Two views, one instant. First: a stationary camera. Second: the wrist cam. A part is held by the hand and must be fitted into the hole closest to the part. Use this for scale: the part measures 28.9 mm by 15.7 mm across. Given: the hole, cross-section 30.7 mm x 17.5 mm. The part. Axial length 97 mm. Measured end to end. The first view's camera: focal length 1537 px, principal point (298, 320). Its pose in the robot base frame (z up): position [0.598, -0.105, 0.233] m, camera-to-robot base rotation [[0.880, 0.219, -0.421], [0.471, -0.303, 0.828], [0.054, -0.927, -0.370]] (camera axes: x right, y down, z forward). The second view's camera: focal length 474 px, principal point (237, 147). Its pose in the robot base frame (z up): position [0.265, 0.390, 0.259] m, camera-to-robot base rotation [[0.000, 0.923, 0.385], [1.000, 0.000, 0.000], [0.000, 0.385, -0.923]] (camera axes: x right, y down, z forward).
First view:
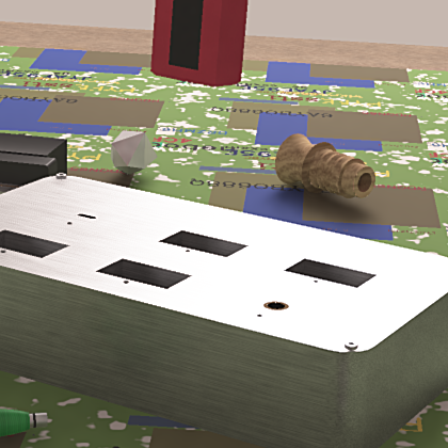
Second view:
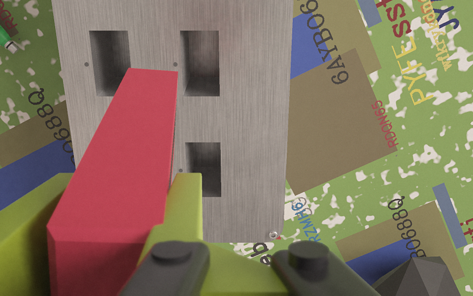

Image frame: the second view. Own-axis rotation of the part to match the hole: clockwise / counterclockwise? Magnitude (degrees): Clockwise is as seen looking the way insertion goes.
counterclockwise, 6°

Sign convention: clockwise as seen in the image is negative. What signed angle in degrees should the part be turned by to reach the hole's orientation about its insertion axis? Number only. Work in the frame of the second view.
6

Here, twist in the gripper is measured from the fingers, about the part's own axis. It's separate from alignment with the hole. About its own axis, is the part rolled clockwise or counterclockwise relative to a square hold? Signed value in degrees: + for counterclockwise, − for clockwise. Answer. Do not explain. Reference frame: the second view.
-6

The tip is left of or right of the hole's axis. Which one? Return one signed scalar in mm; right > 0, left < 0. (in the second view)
-11.4

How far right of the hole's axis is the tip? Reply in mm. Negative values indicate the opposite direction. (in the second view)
-11.4

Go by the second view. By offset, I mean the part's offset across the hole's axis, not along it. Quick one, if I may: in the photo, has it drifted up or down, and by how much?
Down, 1.1 mm

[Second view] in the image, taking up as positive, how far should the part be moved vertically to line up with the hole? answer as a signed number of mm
+1.1 mm

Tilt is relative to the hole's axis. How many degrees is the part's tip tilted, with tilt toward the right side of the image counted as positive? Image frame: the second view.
-5°

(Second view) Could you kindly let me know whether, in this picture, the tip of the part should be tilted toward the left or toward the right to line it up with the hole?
The tip should be tilted toward the right.
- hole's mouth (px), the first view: (203, 243)
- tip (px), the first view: (195, 80)
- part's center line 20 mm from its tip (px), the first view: (199, 23)
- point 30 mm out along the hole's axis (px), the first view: (206, 167)
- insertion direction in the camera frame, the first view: [-0.05, 0.93, 0.37]
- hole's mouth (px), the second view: (200, 64)
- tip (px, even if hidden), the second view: (152, 111)
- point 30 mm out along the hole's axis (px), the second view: (195, 80)
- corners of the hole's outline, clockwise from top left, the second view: (179, 30), (218, 30), (219, 96), (182, 96)
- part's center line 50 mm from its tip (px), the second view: (137, 176)
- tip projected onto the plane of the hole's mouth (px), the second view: (175, 66)
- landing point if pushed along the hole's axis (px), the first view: (190, 252)
